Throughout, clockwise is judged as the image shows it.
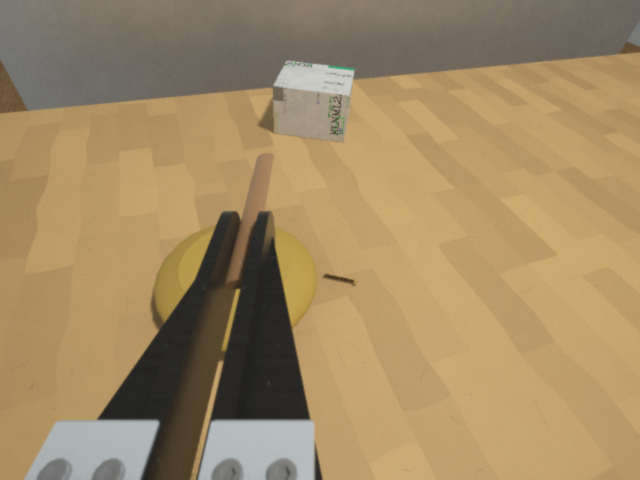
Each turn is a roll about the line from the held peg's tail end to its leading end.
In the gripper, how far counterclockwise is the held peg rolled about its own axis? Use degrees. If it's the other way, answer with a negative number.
14
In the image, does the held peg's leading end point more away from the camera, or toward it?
away
